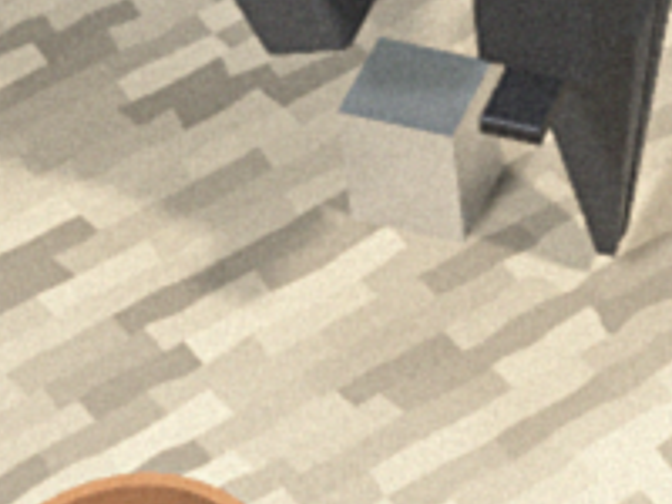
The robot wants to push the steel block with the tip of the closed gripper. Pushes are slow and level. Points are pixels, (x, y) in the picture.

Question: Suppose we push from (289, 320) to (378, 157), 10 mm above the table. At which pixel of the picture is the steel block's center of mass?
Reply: (421, 140)

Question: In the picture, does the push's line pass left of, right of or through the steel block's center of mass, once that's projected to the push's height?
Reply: Left of it

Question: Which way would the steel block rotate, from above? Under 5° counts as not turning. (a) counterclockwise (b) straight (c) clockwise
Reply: c
